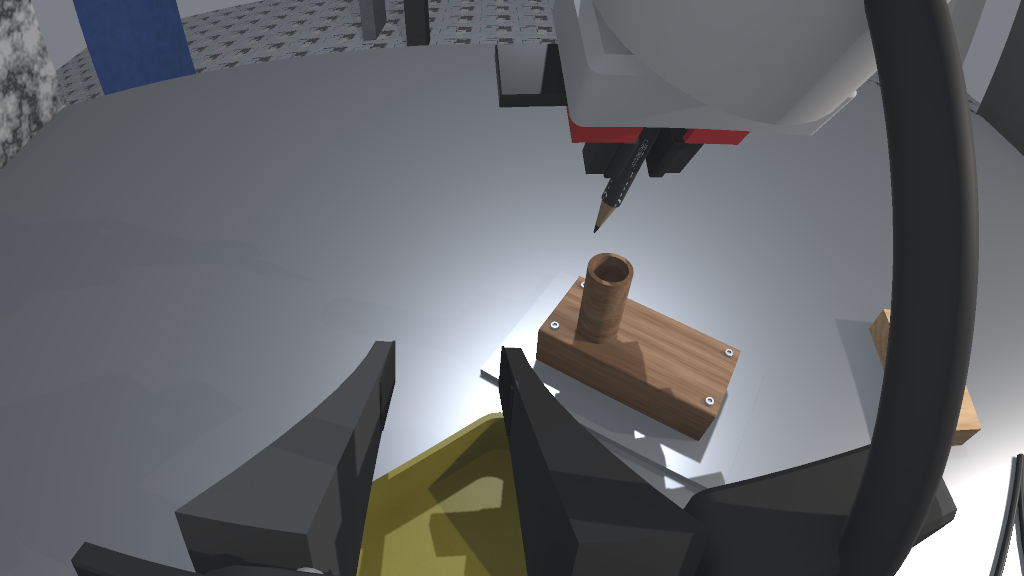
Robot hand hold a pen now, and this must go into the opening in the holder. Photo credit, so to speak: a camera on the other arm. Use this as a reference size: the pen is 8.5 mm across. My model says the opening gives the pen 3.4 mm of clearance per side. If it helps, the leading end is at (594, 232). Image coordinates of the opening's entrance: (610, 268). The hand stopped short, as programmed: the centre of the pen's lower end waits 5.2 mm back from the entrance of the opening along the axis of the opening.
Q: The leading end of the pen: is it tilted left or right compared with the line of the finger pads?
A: Left
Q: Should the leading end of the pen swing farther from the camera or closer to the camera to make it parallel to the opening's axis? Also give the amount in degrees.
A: Farther, 5 degrees
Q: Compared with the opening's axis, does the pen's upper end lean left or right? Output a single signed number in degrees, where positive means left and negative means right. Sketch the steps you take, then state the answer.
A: Leading end at (594, 232)
50 mm back along its center line: (644, 135)
If it were straight, that would be at (610, 129)
The difference has a component of 34.5 px right
At about 2.71 px/mm, that's 34.5 / 2.71 = 12.7 mm
Its upper end leans asin(12.7 / 50) = 15° that way, so its leading end points left
Answer: -15
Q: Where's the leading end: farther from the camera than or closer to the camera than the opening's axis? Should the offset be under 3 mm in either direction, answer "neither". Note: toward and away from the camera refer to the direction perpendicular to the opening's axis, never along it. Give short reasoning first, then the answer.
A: Leading end at (594, 232), opening at (610, 268)
Gap along the axis ≈ 5.2 mm
Pushed straight in, it lands at (592, 241)
Its miss has a component of 23.5 px farther from the camera
Scale that way ≈ 1.6 px/mm
Offset = 23.5 / 1.6 = 14.7 mm
Answer: Farther
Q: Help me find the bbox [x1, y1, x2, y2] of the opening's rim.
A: [592, 256, 629, 282]
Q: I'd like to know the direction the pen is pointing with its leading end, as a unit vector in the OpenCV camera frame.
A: [-0.28, 0.66, 0.70]
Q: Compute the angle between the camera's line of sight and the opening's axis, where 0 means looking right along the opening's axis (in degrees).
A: 46 degrees
